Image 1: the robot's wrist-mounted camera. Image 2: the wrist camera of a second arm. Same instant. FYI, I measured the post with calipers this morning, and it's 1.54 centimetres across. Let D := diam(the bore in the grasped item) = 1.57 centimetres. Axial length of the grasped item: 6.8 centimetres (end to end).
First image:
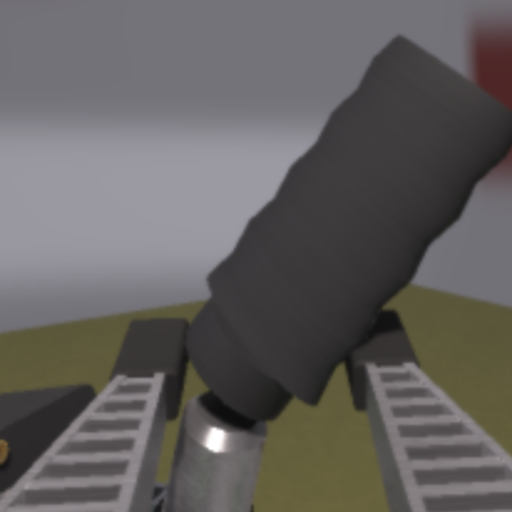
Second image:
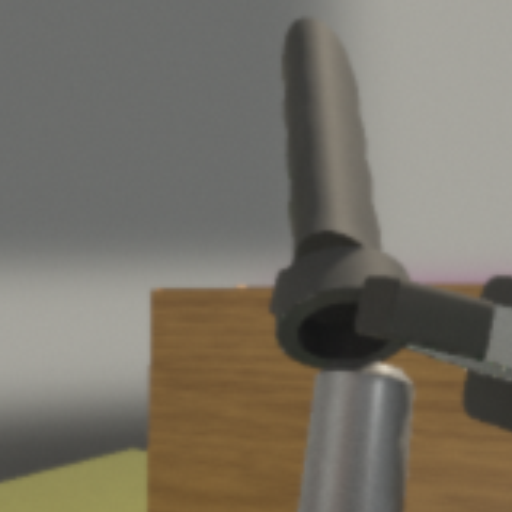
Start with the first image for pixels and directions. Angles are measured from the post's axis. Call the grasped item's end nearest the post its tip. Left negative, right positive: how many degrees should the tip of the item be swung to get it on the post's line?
25°

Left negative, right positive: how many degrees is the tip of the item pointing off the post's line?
-25°

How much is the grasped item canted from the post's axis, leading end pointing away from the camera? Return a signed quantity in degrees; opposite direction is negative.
-3

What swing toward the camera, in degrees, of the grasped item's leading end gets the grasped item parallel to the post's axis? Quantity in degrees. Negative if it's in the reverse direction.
-3

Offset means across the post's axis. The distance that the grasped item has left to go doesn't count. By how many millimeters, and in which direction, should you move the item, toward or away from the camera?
4.2 mm toward the camera

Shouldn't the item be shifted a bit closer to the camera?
Yes

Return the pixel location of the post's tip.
[227, 409]

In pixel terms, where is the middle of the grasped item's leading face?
[233, 369]

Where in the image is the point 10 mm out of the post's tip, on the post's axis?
[238, 355]

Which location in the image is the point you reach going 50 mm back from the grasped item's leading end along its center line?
[398, 152]

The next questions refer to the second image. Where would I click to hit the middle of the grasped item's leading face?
[346, 332]

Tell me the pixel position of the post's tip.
[366, 368]

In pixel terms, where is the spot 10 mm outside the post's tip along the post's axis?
[373, 305]

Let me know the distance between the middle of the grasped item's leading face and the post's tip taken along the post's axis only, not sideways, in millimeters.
4.8 mm

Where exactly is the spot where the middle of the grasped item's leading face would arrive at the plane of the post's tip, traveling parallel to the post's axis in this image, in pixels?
[343, 363]

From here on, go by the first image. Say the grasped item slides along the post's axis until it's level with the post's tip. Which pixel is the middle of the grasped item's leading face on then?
[227, 394]

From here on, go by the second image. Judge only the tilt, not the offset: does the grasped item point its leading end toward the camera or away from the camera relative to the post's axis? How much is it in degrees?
toward, 23°

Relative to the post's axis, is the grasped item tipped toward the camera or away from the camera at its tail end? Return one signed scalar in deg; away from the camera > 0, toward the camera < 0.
23
